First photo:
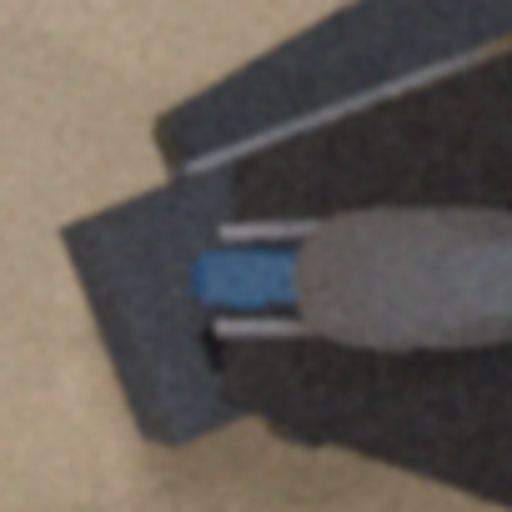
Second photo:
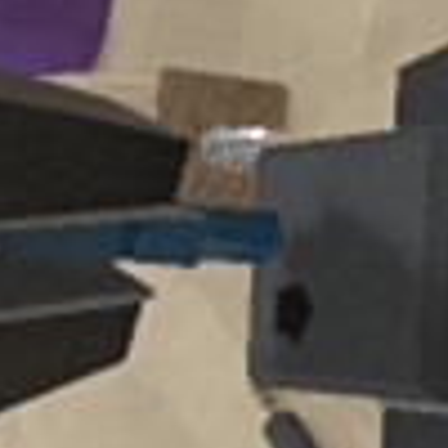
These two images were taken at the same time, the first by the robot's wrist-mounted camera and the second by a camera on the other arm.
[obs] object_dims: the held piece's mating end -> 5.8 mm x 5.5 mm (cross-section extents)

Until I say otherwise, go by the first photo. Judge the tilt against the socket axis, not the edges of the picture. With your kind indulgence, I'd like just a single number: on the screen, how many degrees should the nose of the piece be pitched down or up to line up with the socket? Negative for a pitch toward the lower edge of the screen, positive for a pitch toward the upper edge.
-2°
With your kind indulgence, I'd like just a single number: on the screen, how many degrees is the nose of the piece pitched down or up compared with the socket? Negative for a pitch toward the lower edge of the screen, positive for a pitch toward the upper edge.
+2°
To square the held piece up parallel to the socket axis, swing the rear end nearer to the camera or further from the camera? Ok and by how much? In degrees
1° further
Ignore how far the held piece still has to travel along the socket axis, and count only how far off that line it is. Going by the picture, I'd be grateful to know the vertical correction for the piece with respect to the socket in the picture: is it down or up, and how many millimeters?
Down, 7.1 mm
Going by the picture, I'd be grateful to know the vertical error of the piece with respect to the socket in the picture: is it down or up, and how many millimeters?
Up, 7.1 mm
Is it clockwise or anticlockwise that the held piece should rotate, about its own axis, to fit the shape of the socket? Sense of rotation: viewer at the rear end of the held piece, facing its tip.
Anticlockwise
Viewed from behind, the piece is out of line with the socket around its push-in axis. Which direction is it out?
Clockwise
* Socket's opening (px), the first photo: (230, 344)
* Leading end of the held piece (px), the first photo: (215, 277)
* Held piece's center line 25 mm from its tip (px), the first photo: (300, 277)
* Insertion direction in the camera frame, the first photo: [-0.26, 0.00, 0.97]
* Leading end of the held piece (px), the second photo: (268, 235)
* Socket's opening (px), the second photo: (291, 310)
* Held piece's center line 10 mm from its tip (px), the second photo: (183, 229)
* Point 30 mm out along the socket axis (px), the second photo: (24, 296)
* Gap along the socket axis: 3.4 mm
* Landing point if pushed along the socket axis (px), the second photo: (295, 237)
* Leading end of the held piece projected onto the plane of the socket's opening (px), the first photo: (205, 278)
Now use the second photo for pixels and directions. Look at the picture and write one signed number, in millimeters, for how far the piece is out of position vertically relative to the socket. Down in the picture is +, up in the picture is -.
-7.5 mm
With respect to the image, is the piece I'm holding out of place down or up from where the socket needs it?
up
